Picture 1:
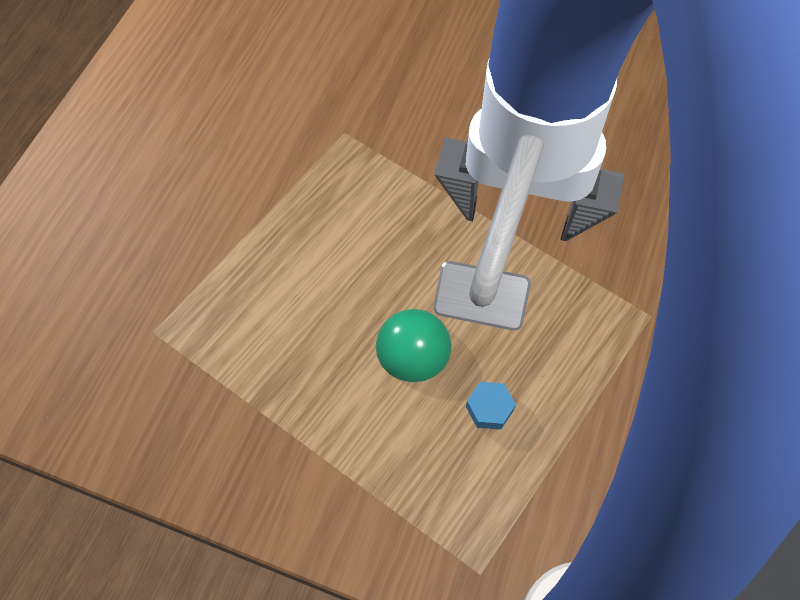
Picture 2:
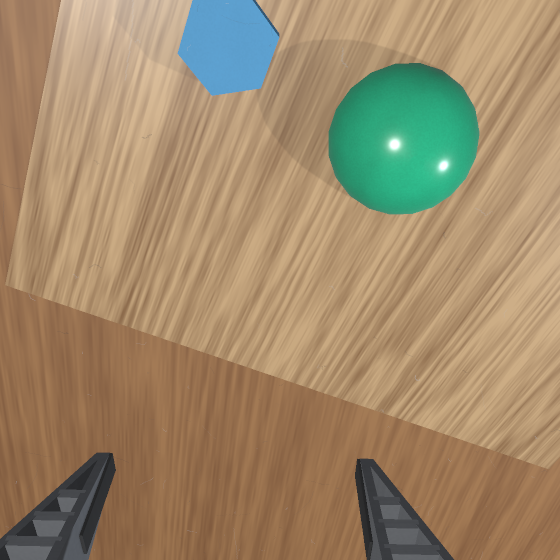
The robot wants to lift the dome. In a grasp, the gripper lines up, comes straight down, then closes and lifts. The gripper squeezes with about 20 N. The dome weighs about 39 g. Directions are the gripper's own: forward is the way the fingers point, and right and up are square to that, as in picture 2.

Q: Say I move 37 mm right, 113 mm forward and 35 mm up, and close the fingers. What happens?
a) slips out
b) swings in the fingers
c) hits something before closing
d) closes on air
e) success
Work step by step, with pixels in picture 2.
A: Open fingertips: (269, 189) and (421, 192)
Their height above the table: 20 mm
Way in: a finger hits the dome at (427, 192).
Answer: c

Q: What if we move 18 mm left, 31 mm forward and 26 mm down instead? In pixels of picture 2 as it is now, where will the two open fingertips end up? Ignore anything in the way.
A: (97, 443) and (284, 447)

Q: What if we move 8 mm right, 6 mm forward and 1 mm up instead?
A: (148, 443) and (381, 448)

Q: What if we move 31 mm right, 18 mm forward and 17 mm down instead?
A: (240, 455) and (445, 460)

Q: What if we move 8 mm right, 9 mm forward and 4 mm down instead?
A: (153, 445) and (378, 450)

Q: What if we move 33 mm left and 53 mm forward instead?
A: (61, 338) and (242, 343)
